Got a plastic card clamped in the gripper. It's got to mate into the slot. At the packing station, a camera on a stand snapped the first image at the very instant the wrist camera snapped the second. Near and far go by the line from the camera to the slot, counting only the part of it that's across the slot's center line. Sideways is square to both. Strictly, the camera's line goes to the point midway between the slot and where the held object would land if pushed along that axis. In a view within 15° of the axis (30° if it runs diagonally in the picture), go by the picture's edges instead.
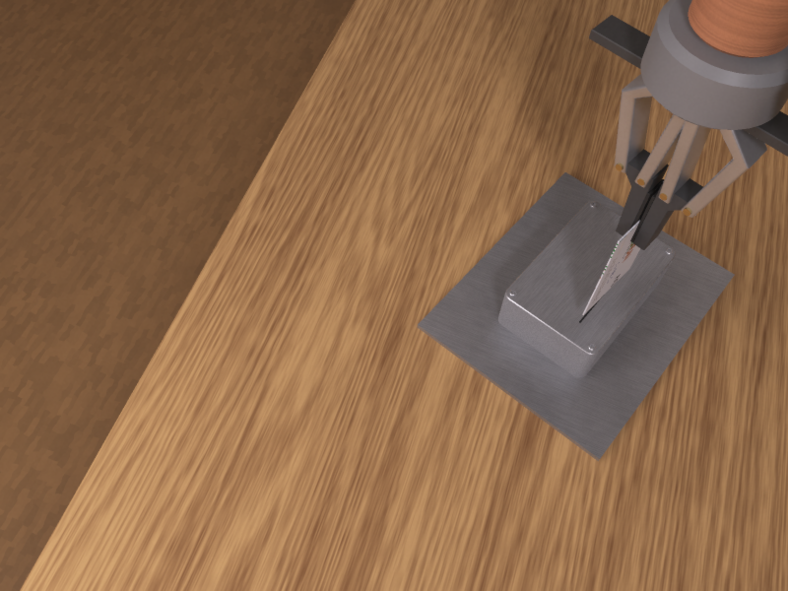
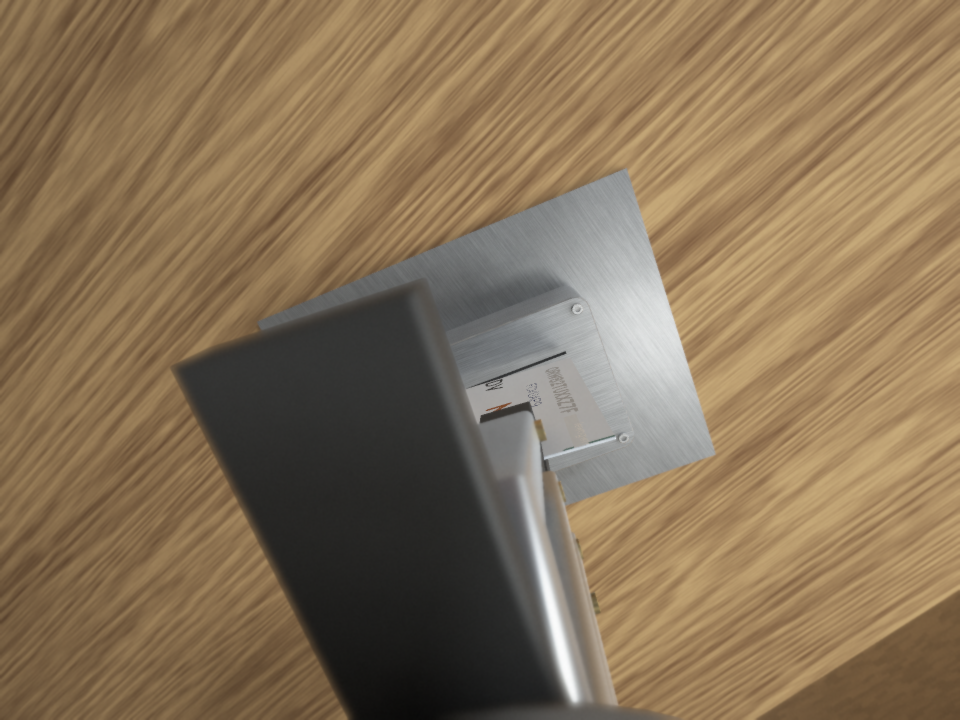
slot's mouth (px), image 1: x=600, y=297
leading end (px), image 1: x=606, y=291
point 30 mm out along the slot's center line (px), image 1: x=612, y=273
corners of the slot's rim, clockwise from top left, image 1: x=619, y=273, x=620, y=274, x=581, y=322, x=579, y=321
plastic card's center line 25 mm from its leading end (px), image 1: x=616, y=271
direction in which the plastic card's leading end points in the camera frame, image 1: [-0.03, 0.52, 0.85]
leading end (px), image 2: x=509, y=376
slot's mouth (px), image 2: x=509, y=373
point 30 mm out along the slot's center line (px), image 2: x=511, y=395
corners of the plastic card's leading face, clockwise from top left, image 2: x=453, y=392, x=566, y=358, x=567, y=360, x=453, y=394
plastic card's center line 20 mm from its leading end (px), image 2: x=511, y=391
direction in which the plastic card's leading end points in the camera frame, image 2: [0.01, -0.27, 0.96]
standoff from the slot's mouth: 0.0109 m
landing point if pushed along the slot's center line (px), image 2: x=509, y=369
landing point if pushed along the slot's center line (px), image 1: x=602, y=299

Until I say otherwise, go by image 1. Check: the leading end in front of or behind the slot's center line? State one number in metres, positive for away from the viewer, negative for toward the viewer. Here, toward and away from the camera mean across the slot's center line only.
-0.0011

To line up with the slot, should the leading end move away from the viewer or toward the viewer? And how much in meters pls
0.0011 m away

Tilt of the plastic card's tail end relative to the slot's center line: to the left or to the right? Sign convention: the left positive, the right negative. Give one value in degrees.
-0.4

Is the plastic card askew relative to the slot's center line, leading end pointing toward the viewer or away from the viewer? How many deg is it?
0.7 degrees away

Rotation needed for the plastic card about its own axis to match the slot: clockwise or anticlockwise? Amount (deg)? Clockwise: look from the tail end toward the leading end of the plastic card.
4.1 degrees anticlockwise

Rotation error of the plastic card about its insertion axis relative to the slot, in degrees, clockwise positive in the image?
+4.1

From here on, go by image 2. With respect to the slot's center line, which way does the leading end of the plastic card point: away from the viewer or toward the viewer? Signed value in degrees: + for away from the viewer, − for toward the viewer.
+0.7

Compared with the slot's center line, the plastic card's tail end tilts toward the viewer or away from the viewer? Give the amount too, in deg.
0.7 degrees toward

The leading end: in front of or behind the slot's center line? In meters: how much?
0.0021 m in front

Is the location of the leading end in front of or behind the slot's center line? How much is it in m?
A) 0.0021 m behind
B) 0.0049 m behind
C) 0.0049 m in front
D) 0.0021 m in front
D

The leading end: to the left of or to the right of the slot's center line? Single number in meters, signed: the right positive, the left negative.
+0.0002
